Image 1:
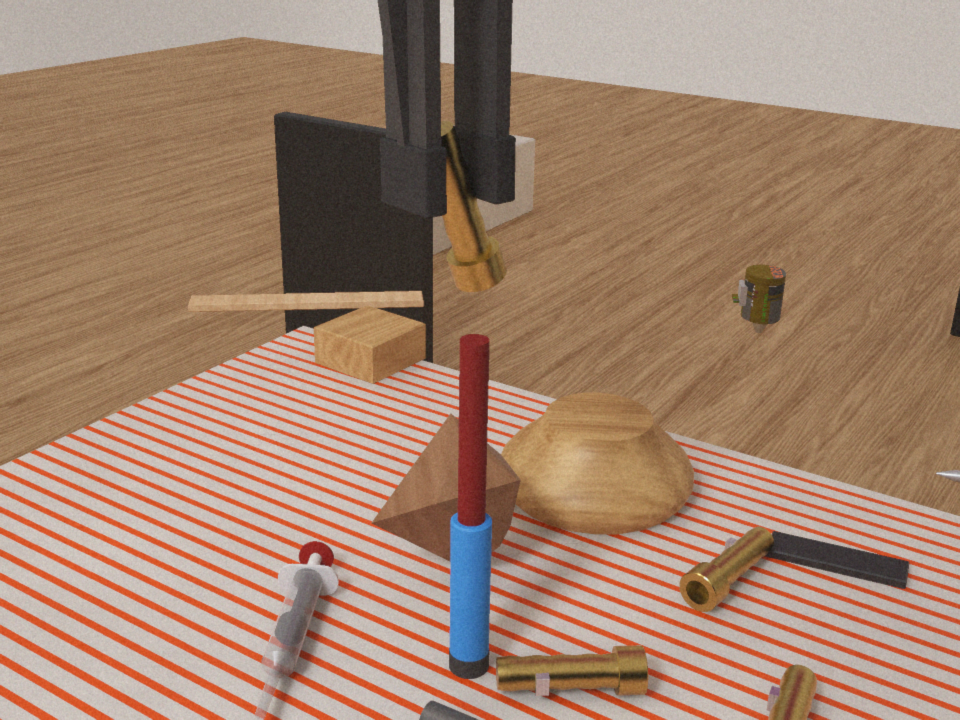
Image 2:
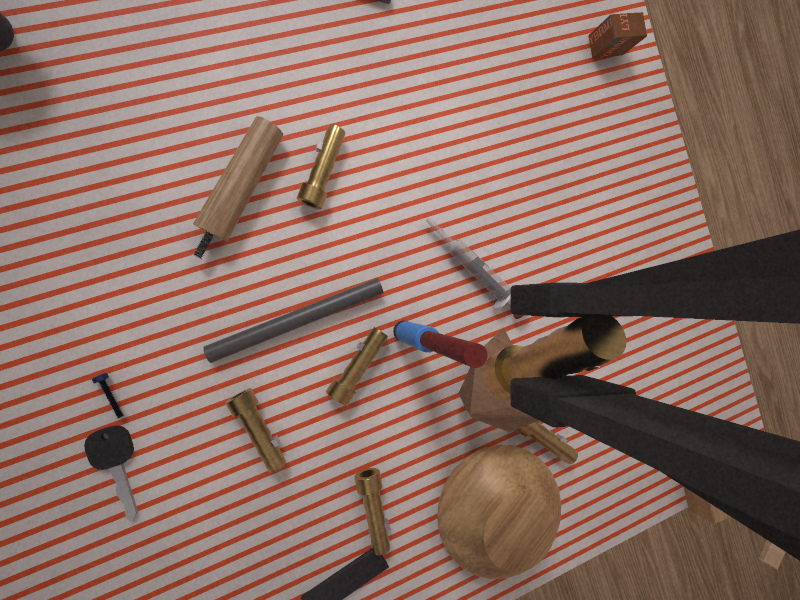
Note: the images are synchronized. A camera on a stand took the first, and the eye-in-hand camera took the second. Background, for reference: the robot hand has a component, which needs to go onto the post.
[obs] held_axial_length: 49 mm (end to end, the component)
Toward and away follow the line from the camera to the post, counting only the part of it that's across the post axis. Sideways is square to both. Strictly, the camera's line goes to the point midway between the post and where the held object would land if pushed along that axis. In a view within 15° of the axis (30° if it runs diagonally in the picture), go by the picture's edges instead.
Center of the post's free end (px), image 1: x=474, y=339
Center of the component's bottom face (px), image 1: x=481, y=277
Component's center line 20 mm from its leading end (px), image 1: x=463, y=220
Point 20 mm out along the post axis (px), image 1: x=475, y=276
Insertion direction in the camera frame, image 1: [-0.02, 0.91, 0.41]
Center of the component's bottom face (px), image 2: x=506, y=376
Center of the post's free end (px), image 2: x=475, y=355
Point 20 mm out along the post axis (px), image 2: x=500, y=363
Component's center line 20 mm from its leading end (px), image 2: x=537, y=363
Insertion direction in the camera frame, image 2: [-0.21, 0.00, 0.98]
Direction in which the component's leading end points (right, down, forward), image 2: [-0.20, 0.35, 0.92]
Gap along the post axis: 18.1 mm
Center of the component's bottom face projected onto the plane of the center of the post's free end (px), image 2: x=483, y=367
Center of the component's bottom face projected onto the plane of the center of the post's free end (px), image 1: x=479, y=333
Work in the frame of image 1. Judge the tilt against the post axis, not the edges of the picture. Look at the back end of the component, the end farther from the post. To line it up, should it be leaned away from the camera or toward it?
Away
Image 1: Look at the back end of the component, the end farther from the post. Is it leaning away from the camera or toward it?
Toward it
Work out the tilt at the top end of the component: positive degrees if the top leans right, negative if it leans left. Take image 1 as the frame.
-16.1°
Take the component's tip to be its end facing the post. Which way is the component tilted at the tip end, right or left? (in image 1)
Right
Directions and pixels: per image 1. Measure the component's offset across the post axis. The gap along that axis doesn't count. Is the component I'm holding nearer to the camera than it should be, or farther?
It's farther than it should be.
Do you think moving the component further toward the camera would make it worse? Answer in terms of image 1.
No
